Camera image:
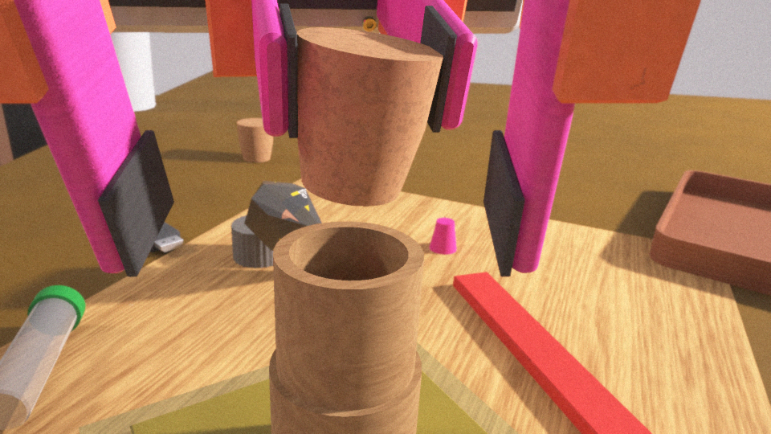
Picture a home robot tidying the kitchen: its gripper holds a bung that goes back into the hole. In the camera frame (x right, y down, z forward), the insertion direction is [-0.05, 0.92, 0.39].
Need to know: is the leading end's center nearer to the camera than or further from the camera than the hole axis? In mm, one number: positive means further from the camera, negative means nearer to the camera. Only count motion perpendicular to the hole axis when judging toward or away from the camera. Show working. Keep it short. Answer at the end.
Leading end at [351, 184], hole at [349, 251]
Gap along the axis ≈ 18.0 mm
Pushed straight in, it lands at [349, 251]
Its miss has a component of 0.0 px further from the camera
Scale that way ≈ 1.76 px/mm
Offset = 0.0 / 1.76 = 0.0 mm
Final answer: 0.0

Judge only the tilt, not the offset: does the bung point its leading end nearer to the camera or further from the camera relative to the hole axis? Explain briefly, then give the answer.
If it were straight, the bung would be seen about 70° from end-on
It's seen about 67° from end-on
Its rear end leans 70 - 67 = 3° nearer to the camera, so its leading end points further from the camera
Final answer: further

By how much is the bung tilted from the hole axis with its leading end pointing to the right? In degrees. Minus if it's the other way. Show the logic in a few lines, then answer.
Leading end at [351, 184]
30 mm back along its center line: [368, 58]
If it were straight, that would be at [354, 56]
The difference has a component of 14.1 px to the right
At about 4.56 px/mm, that's 14.1 / 4.56 = 3.1 mm
Its rear end leans asin(3.1 / 30) = 6° that way, so its leading end points to the left
Final answer: -6
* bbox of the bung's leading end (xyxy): [301, 165, 399, 206]
